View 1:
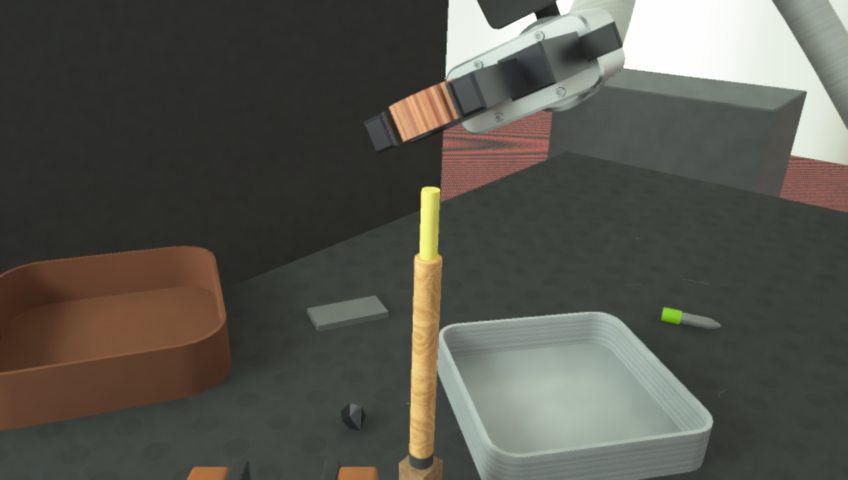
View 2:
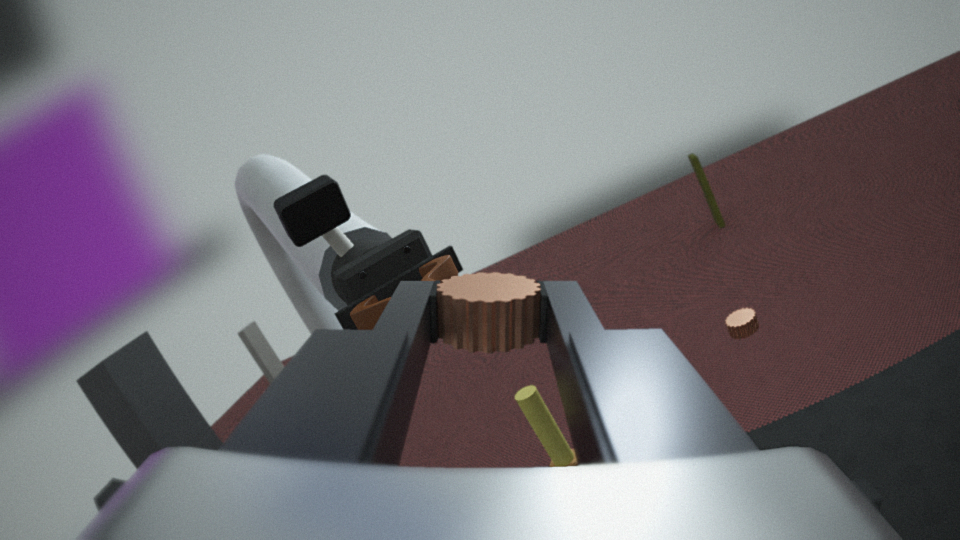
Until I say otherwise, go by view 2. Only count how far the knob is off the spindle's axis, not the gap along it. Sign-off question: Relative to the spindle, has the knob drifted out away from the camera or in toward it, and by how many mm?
In toward the camera, 4 mm

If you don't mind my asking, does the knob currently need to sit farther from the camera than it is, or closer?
farther

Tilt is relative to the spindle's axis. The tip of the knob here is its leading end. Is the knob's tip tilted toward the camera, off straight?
No.

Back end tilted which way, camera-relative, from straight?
Toward the camera.

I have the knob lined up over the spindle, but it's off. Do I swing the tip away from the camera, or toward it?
Toward the camera.

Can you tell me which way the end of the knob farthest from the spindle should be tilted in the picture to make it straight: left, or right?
Left
